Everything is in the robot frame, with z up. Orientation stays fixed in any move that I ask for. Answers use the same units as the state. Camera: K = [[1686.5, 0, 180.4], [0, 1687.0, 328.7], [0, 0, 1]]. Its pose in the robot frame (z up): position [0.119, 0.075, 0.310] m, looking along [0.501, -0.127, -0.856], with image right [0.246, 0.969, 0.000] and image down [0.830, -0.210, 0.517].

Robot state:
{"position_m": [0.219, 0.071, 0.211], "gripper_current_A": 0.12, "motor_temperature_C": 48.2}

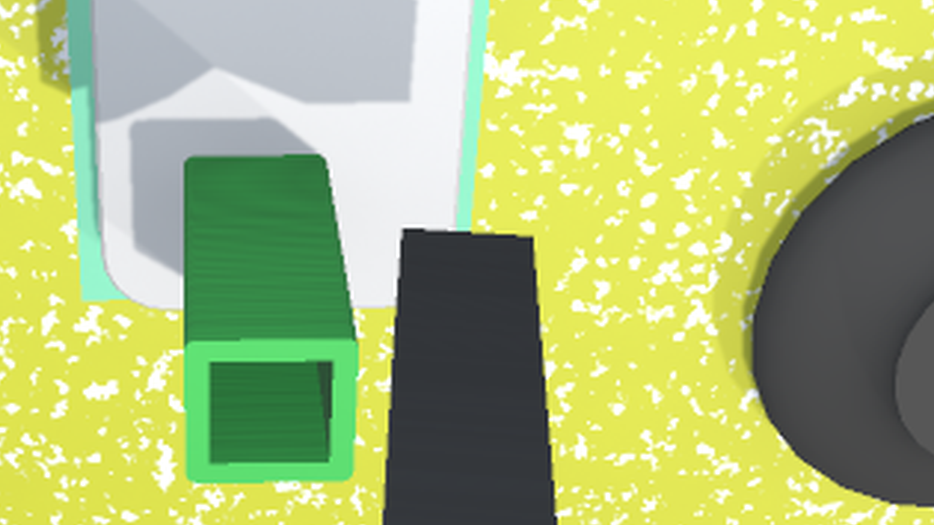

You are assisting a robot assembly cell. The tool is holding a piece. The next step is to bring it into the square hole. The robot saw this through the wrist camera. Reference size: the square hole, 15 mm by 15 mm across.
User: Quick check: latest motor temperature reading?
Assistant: 48.2 C
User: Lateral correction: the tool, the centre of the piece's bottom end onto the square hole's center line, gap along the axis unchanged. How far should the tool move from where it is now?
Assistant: [0.014, -0.026, 0.000]
